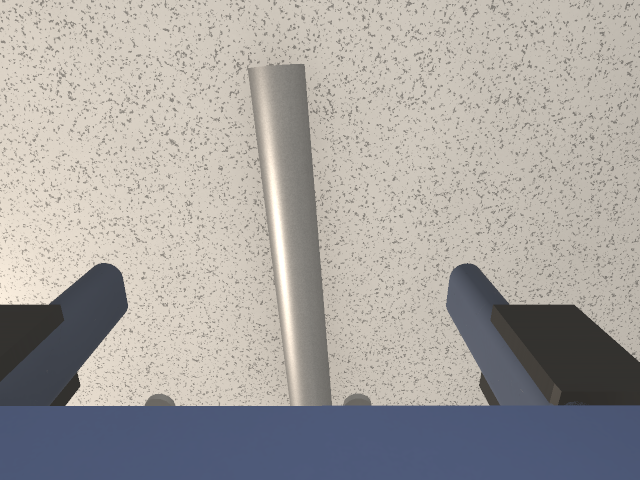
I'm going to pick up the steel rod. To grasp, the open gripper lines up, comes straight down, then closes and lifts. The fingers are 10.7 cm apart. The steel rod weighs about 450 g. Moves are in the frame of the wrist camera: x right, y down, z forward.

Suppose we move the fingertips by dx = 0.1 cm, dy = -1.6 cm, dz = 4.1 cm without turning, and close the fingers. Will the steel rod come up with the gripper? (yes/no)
yes
